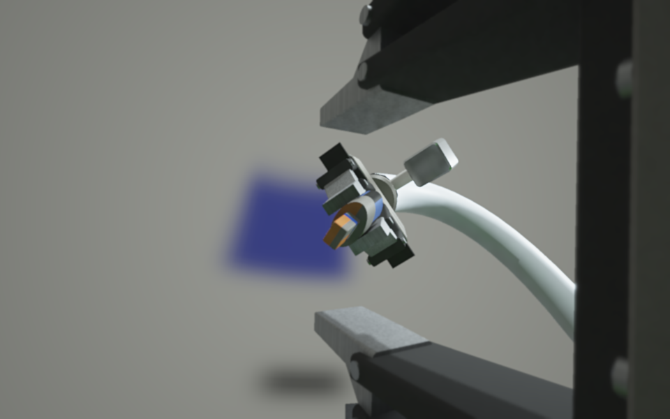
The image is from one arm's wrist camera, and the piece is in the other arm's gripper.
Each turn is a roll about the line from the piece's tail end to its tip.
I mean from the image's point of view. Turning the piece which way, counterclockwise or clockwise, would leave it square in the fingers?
Clockwise
